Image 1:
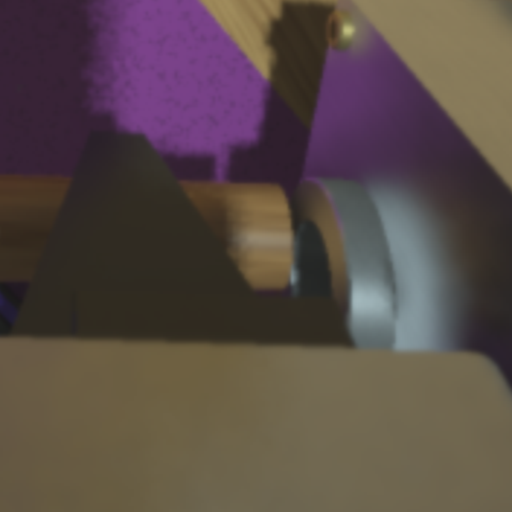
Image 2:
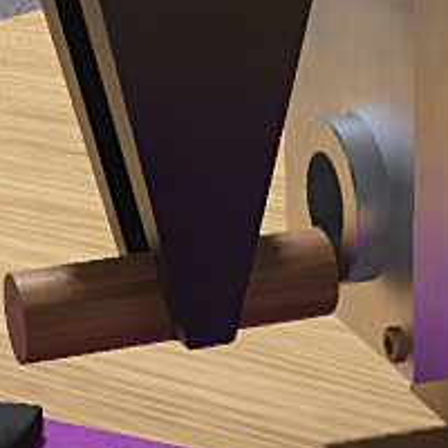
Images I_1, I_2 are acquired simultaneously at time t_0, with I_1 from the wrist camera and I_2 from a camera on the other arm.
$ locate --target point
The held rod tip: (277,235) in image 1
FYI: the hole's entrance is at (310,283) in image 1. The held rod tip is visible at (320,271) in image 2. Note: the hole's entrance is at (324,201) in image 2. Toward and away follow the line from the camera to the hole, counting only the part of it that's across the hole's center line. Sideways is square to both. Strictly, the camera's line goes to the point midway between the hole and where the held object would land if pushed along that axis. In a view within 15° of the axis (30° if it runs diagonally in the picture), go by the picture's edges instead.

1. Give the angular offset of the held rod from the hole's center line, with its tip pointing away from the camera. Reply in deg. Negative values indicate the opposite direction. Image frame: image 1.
-2
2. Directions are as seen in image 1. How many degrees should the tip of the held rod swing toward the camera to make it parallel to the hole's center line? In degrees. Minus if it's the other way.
-2
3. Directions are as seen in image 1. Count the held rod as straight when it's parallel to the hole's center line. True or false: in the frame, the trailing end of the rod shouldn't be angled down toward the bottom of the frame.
True
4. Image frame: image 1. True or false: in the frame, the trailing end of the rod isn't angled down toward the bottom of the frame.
False
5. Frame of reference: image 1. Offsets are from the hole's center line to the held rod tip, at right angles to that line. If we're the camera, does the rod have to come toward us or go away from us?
toward us
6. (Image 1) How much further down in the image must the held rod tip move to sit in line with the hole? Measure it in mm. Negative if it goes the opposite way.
6.7
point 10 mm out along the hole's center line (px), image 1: (244,279)
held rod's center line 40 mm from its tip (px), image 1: (35,227)
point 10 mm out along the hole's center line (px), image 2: (272,208)
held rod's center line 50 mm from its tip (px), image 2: (56,312)
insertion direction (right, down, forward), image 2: [0.98, -0.13, 0.18]
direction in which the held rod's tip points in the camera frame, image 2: [0.97, -0.14, 0.21]
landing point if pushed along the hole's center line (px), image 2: (328,270)
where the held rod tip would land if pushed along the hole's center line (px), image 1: (286,236)
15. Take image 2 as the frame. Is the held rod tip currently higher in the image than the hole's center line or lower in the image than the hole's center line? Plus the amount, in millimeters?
lower, 12.5 mm
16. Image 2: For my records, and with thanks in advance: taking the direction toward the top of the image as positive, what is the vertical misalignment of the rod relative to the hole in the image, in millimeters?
-12.5 mm
